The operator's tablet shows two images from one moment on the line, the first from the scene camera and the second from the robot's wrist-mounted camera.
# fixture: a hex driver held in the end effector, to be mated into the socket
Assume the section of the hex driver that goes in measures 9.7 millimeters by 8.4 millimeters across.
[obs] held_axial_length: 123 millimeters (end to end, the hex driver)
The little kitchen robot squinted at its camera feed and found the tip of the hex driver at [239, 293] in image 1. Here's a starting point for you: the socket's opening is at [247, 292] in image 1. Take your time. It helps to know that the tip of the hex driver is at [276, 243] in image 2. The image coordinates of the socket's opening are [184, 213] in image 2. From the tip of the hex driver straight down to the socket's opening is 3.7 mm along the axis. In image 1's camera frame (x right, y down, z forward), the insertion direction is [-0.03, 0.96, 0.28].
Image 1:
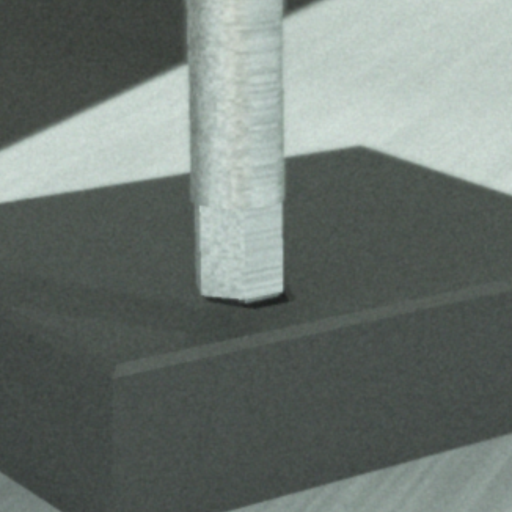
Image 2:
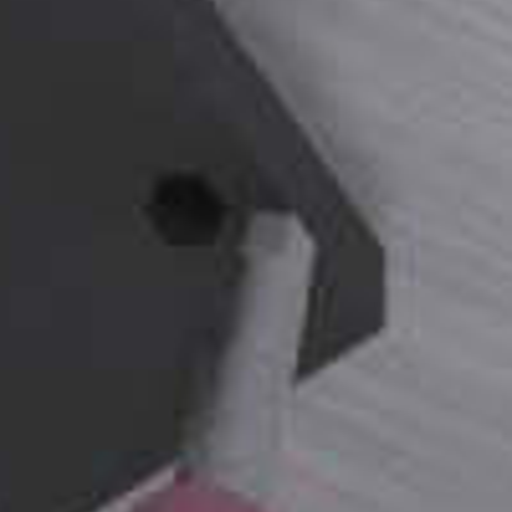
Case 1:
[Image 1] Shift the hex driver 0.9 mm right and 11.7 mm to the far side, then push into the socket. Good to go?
Not yet. Tilt the hex driver's back end 3 degrees right and 4 degrees to the near side, pivoting on its tip. Then make that move, and push it straight in.
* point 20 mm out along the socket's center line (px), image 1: [253, 114]
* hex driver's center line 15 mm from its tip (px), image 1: [236, 151]
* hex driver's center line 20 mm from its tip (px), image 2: [253, 346]
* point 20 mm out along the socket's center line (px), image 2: [164, 303]
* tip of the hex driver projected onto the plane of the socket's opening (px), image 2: [278, 227]
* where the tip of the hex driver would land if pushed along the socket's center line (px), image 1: [238, 327]
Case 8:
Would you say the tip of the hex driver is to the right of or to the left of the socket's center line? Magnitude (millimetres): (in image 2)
11.7 mm right
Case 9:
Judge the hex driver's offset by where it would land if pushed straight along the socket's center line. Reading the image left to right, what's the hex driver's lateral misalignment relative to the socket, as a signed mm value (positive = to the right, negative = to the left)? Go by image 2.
+11.7 mm
